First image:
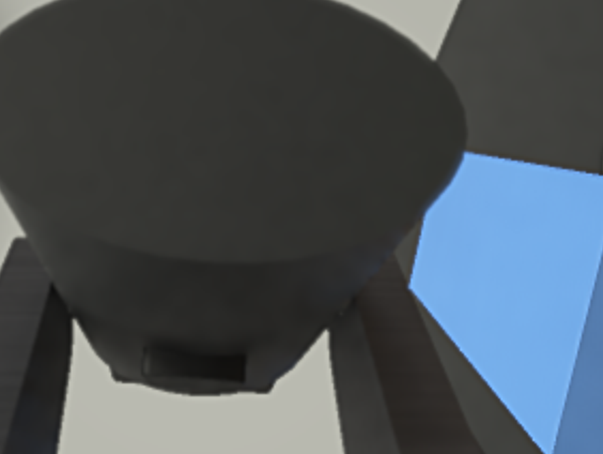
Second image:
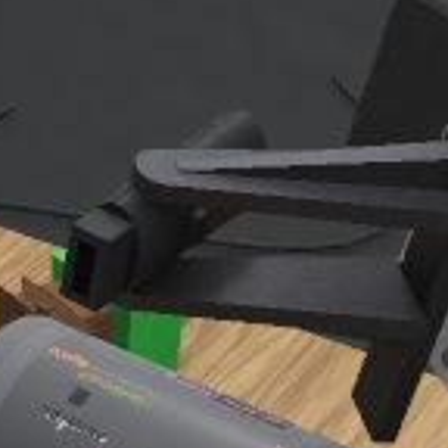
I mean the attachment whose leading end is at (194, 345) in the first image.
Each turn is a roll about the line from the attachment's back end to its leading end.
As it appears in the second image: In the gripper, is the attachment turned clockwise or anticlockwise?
Anticlockwise

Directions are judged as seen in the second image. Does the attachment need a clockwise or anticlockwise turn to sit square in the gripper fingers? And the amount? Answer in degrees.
4° clockwise
